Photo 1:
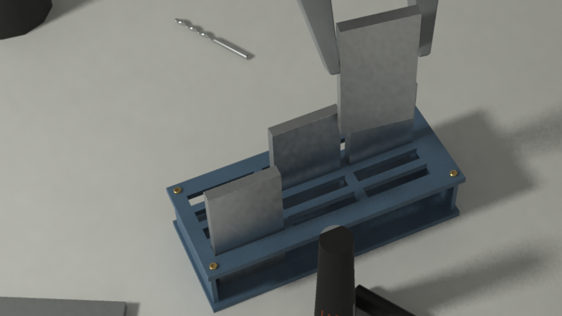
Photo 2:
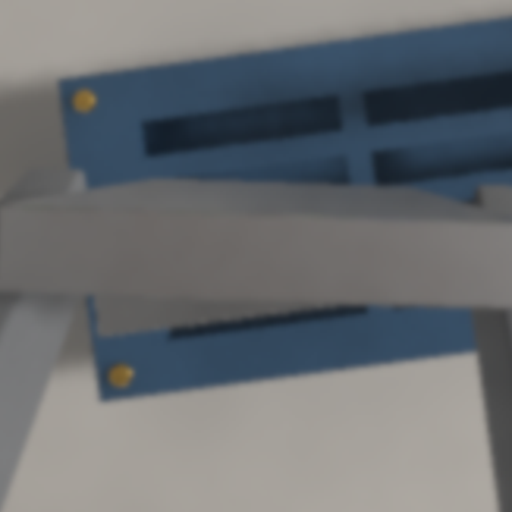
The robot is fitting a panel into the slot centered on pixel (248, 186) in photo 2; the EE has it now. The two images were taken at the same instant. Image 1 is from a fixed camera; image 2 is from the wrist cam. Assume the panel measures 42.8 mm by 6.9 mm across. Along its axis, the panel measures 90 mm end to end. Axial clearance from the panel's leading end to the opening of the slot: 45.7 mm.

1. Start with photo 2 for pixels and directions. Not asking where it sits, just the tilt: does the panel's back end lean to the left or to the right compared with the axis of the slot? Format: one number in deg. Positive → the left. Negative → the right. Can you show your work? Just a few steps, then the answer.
Tip at (284, 203)
50 mm back along its center line: (277, 223)
If it were straight, that would be at (259, 248)
The difference has a component of 17.4 px to the right
At about 8.41 px/mm, that's 17.4 / 8.41 = 2.1 mm
Its back end leans asin(2.1 / 50) = 2° that way, so its tip points to the left
Answer: -2
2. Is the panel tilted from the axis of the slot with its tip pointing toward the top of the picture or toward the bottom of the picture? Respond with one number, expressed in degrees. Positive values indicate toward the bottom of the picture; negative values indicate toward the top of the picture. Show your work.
Tip at (284, 203)
50 mm back along its center line: (277, 223)
If it were straight, that would be at (259, 248)
The difference has a component of 24.7 px toward the top of the picture
At about 8.46 px/mm, that's 24.7 / 8.46 = 2.9 mm
Its back end leans asin(2.9 / 50) = 3° that way, so its tip points toward the bottom of the picture
Answer: 3
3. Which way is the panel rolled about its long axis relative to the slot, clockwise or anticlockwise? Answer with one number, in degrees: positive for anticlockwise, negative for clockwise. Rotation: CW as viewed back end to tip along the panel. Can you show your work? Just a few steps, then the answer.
Across its tip, its midline runs from (157, 198) to (410, 207)
Matched to the slot, that would run from (157, 221) to (409, 185)
So it's rolled about 10° clockwise
Answer: -10
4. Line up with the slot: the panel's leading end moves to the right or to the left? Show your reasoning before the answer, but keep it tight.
Tip at (284, 203), slot at (248, 186)
Gap along the axis ≈ 45.7 mm
Pushed straight in, it lands at (296, 180)
Its miss has a component of 48.5 px to the right
Scale that way ≈ 4.65 px/mm
Offset = 48.5 / 4.65 = 10.4 mm
Answer: left
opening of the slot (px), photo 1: (388, 164)
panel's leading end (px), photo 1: (375, 122)
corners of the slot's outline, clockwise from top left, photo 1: (352, 172), (416, 148), (422, 157), (358, 181)
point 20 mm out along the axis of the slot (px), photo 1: (389, 144)
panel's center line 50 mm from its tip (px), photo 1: (377, 67)
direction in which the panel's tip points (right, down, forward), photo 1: [0.06, 0.56, 0.83]
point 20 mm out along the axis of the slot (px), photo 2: (238, 196)
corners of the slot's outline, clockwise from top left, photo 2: (144, 182), (346, 155), (351, 191), (149, 218)
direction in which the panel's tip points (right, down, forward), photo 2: [-0.02, 0.08, 1.00]
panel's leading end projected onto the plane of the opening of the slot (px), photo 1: (372, 170)
